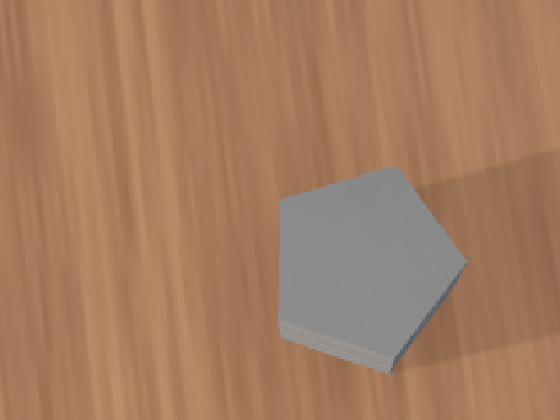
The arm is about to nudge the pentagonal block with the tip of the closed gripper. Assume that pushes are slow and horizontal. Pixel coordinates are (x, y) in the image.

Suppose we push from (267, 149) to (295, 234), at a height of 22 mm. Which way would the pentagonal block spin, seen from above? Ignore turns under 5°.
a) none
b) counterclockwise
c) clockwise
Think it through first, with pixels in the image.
In the image, it goes mostly down.
The center of mass is at (361, 272). Projected to the push's height, it's at (362, 268).
The push's line passes left of the center of mass.
Pushing down, left of the center of mass, turns it counterclockwise.
Answer: b
